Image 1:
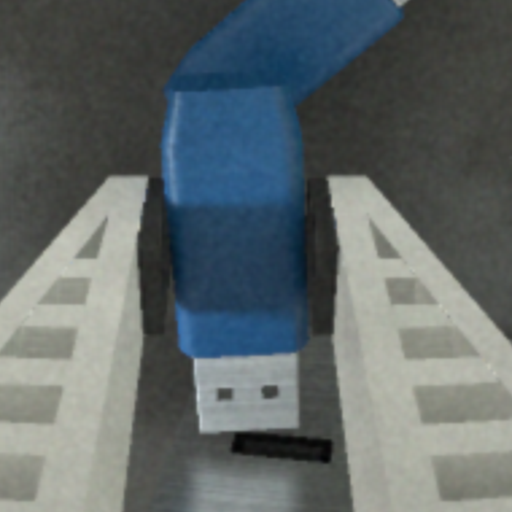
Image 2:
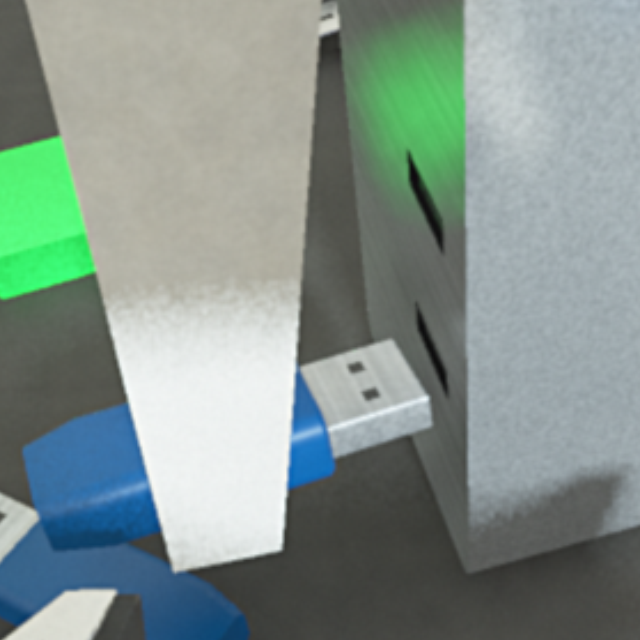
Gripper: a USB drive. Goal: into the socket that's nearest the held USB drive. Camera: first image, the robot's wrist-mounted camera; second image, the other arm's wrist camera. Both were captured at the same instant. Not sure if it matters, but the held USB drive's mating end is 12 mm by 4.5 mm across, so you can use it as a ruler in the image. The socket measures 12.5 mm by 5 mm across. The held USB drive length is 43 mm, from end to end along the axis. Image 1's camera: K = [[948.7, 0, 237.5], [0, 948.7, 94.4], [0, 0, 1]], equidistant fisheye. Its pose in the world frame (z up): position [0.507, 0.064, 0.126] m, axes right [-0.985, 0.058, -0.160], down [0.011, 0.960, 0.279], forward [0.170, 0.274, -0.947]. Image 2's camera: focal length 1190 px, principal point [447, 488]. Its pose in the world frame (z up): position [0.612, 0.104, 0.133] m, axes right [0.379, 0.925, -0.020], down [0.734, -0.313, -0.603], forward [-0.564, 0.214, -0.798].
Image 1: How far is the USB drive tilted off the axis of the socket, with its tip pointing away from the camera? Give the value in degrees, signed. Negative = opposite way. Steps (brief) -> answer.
If it were straight, the USB drive would be seen about 54° from end-on
It's seen about 54° from end-on
Its rear end leans 54 - 54 = 0°
=> 0
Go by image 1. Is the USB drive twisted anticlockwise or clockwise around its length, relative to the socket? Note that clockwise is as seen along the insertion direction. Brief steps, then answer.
Across its tip, its midline runs from [200, 423] to [299, 418]
Matched to the socket, that would run from [201, 418] to [298, 422]
So it's rolled about 9° anticlockwise
=> Anticlockwise
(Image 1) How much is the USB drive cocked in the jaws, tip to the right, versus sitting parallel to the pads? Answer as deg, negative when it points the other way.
+3
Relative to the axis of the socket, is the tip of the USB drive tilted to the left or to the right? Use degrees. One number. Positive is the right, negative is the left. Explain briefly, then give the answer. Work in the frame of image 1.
Tip at [249, 420]
30 mm back along its center line: [235, 195]
If it were straight, that would be at [256, 196]
The difference has a component of 20.9 px to the left
At about 9.2 px/mm, that's 20.9 / 9.2 = 2.3 mm
Its rear end leans asin(2.3 / 30) = 4° that way, so its tip points to the right
=> +4
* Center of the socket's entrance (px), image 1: [282, 446]
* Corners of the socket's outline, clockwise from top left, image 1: [235, 430], [333, 439], [330, 463], [229, 453]
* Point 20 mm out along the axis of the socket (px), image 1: [289, 308]
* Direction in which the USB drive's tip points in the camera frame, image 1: [0.06, 0.96, 0.28]
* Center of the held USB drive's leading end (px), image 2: [412, 381]
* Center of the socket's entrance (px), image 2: [431, 350]
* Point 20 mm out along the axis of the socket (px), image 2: [265, 391]
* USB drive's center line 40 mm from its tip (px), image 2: [66, 490]
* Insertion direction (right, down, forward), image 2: [0.95, -0.26, 0.17]
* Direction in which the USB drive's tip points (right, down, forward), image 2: [0.93, -0.31, 0.22]
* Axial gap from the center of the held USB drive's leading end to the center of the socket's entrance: 3.6 mm
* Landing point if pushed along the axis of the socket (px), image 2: [442, 373]
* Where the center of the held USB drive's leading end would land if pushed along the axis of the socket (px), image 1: [249, 443]
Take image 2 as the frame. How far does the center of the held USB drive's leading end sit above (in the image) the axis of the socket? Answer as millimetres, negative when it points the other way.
-3.0
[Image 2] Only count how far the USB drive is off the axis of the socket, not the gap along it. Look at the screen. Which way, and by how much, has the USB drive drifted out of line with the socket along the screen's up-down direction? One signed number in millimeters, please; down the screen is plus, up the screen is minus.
+3.0 mm
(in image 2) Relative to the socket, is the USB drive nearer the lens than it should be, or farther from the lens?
Nearer
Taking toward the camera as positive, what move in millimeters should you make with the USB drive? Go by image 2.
-2.8 mm
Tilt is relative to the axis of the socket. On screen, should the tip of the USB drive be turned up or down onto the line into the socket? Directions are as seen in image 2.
down
